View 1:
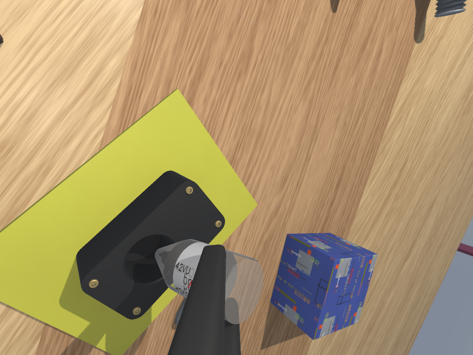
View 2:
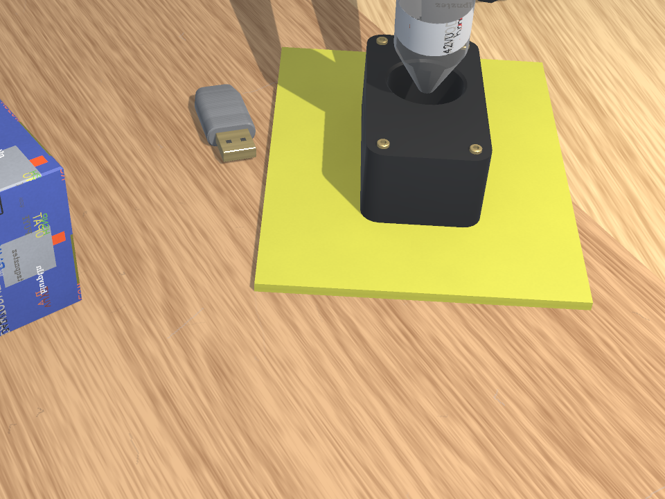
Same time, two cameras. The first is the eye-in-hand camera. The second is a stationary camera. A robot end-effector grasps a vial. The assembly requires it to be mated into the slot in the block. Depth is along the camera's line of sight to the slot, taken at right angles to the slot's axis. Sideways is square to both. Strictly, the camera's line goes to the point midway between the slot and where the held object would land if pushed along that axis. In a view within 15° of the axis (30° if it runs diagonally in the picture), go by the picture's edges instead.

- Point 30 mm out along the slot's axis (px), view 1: (173, 291)
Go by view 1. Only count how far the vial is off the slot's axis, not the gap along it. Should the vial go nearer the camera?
No
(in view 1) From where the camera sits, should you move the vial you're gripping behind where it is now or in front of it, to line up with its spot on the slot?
Behind
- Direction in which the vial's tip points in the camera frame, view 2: [0.00, 0.53, 0.85]
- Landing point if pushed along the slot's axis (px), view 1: (159, 253)
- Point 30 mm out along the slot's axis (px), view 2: (436, 4)
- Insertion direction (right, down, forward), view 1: [-0.56, -0.21, 0.80]
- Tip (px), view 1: (159, 253)
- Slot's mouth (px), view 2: (426, 81)
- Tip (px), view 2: (426, 86)
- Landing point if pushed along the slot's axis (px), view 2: (426, 89)
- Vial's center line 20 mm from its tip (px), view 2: (430, 46)
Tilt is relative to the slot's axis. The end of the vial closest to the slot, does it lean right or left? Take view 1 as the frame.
It leans left.
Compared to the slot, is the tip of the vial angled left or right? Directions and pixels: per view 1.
Left.
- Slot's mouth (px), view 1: (152, 260)
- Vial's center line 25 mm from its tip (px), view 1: (189, 266)
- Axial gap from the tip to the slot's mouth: 1.0 mm
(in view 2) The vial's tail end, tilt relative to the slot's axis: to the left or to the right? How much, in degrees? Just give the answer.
1° left
